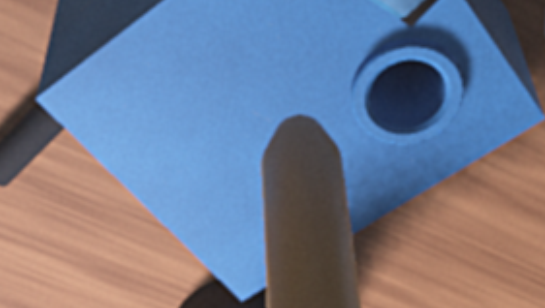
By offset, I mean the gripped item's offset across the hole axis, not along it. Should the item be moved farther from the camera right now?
Yes

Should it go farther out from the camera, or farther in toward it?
Farther out from the camera, 7.0 mm.

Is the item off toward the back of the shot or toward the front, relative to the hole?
Toward the front

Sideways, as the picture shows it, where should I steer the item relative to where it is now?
Further right
